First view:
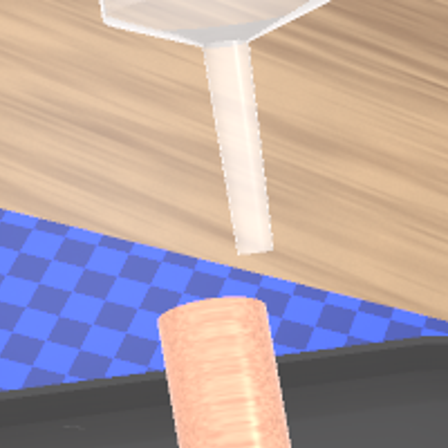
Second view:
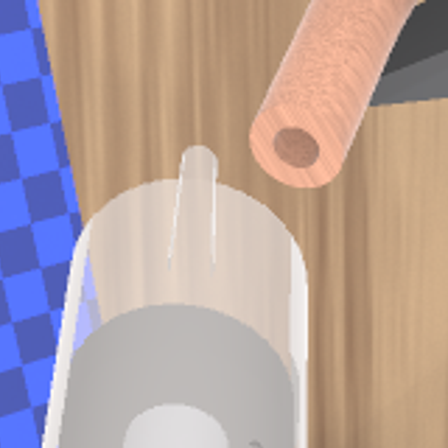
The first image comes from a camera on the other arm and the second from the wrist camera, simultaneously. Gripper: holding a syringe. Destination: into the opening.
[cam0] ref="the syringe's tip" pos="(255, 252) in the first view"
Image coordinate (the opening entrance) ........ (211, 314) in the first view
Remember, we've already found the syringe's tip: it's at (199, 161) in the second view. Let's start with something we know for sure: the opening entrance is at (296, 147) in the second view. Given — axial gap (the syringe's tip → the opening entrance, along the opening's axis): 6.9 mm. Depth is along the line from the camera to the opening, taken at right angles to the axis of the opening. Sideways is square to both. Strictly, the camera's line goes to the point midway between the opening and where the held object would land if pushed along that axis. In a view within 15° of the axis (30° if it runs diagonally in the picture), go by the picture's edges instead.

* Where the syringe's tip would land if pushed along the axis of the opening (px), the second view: (220, 117)
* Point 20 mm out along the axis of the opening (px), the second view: (236, 280)
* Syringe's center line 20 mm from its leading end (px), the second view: (190, 277)
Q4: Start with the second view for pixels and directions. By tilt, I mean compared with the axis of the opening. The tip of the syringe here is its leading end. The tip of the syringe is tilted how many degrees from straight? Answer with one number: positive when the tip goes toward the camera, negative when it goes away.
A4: -14°
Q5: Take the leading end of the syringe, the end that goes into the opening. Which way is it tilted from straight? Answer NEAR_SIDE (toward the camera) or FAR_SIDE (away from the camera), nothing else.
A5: FAR_SIDE
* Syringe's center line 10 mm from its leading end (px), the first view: (239, 140)
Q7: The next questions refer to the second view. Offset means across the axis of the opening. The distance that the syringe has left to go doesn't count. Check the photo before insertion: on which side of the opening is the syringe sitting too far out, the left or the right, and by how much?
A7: The left, 8 mm
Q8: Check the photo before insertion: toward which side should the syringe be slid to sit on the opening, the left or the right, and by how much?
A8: The right, 8 mm
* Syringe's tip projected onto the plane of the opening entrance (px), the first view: (268, 325)
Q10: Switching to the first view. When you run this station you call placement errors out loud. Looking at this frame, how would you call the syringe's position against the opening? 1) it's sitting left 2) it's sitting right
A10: 2
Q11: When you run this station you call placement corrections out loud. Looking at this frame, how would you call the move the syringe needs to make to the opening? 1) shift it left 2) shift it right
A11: 1
